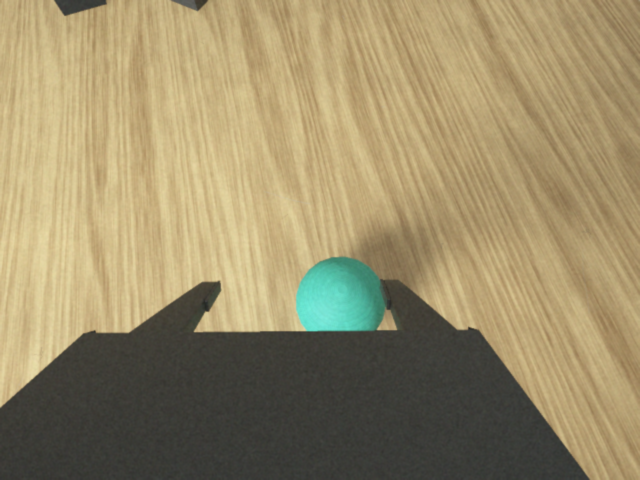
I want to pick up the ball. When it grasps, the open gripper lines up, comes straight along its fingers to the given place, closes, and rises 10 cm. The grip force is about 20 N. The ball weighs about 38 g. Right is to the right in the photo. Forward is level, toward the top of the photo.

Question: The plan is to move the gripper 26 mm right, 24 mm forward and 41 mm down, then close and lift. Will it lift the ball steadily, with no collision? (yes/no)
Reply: no

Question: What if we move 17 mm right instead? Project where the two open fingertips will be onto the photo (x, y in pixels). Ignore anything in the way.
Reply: [261, 285] and [420, 283]

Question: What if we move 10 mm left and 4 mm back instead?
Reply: [195, 295] and [355, 293]

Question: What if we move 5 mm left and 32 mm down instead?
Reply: [227, 303] and [362, 302]

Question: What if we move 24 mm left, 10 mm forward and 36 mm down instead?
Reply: [194, 285] and [323, 284]
